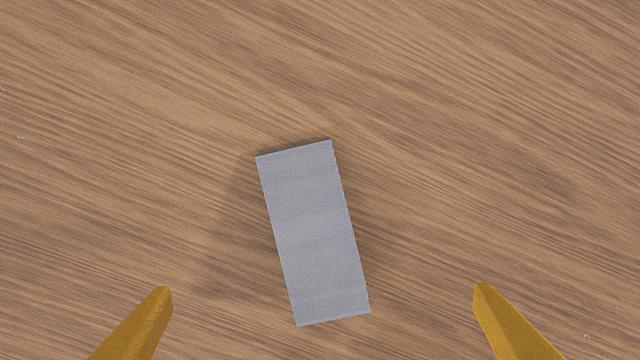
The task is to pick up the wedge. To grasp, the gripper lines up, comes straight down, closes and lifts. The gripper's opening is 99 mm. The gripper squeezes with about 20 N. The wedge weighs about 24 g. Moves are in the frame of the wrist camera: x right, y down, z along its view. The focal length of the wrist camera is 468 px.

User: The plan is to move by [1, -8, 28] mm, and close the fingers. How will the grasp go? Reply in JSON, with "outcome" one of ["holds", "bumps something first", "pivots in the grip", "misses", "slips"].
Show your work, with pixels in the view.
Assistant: Open fingertips: [196, 260] and [451, 257]
Their height above the table: 21 mm
Way in: clear.
Between the pads: nothing. They close 4 mm short of it.
Answer: {"outcome": "misses"}

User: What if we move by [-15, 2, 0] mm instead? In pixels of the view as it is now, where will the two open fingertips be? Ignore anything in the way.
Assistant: [127, 303] and [429, 299]

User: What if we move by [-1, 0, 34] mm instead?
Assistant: [195, 277] and [443, 274]

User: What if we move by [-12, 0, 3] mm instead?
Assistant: [139, 296] and [435, 292]
